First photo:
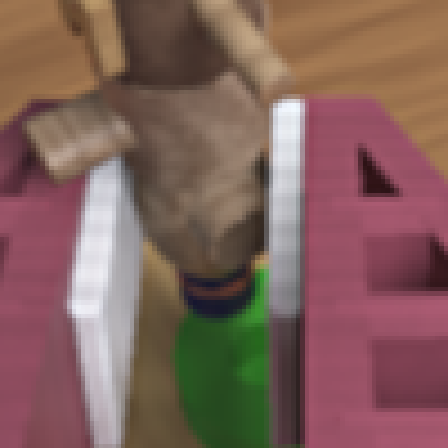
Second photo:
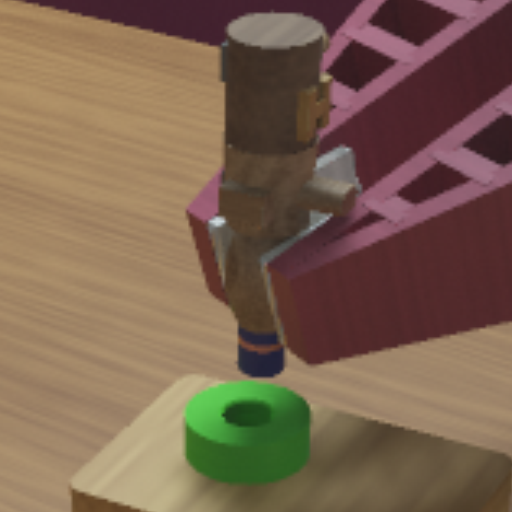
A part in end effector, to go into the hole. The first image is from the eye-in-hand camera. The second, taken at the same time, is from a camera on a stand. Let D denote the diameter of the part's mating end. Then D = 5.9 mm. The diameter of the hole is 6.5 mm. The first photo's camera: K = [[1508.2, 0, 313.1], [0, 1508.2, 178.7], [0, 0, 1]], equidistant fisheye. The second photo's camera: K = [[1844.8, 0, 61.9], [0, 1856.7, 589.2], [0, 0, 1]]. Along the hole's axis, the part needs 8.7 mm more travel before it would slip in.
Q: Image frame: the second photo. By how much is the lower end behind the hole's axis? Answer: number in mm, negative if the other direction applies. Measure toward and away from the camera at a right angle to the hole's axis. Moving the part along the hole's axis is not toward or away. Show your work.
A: The second photo: lower end at [261, 366], hole at [247, 412]
The first photo: lower end at [219, 288], hole at [274, 351]
Let g be the gap along the axis, d the offset away from the second photo's camera, and s the offset to the right in the second photo
s ≈ 1.6 mm
In the second photo it looks 5.7 mm out along the axis: 0.86 g + 0.51 d = 5.7
In the first photo it looks 5.0 mm out along the axis: 0.49 g - 0.52 d - 0.7 s = 5.0
Solving: g = 8.7 mm, d = -3.5 mm
Final answer: -3.5

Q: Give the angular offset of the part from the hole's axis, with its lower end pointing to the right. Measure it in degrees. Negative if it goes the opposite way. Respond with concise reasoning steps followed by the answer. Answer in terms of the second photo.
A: Lower end at [261, 366]
30 mm back along its center line: [270, 136]
If it were straight, that would be at [266, 133]
The difference has a component of 4.4 px to the right
At about 8.82 px/mm, that's 4.4 / 8.82 = 0.5 mm
Its tail end leans asin(0.5 / 30) = 1° that way, so its lower end points to the left
Final answer: -1

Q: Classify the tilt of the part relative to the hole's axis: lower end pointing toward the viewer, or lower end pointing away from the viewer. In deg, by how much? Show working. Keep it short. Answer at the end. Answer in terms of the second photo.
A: If it were straight, the part would be seen about 61° from end-on
It's seen about 60° from end-on
Its tail end leans 61 - 60 = 1° toward the viewer, so its lower end points away from the viewer
Final answer: away, 1°

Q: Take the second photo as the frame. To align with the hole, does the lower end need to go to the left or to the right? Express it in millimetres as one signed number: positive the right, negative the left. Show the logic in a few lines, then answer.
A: Lower end at [261, 366], hole at [247, 412]
Gap along the axis ≈ 8.7 mm
Pushed straight in, it lands at [259, 427]
Its miss has a component of 12.3 px to the right
Scale that way ≈ 7.89 px/mm
Offset = 12.3 / 7.89 = 1.6 mm
Final answer: -1.6
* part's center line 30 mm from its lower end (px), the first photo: [174, 22]
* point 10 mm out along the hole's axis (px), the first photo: [269, 285]
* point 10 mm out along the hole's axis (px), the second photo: [248, 343]
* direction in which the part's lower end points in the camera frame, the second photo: [0.03, 0.80, 0.60]
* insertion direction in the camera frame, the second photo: [0.04, 0.81, 0.59]
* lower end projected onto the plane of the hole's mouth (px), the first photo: [226, 345]
